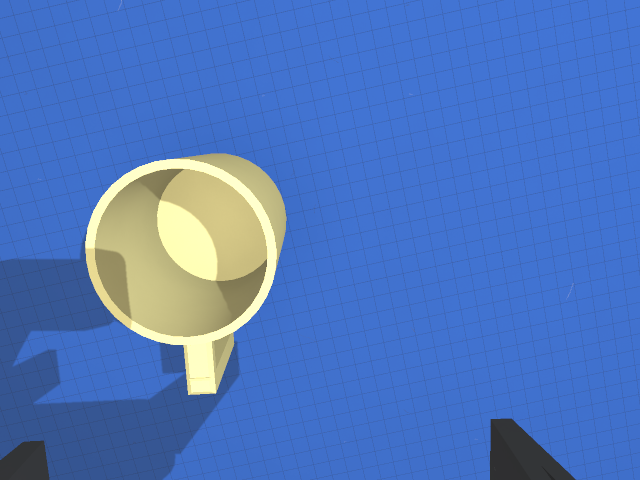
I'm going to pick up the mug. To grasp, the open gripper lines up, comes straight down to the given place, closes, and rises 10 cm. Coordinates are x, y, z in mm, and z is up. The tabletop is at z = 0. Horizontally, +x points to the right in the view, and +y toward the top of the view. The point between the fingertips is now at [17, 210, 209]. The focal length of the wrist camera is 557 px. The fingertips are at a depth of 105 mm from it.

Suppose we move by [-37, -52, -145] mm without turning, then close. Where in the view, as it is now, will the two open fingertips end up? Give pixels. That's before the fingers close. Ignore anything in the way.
[121, 395] and [302, 386]

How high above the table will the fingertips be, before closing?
64 mm

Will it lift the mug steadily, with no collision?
Yes
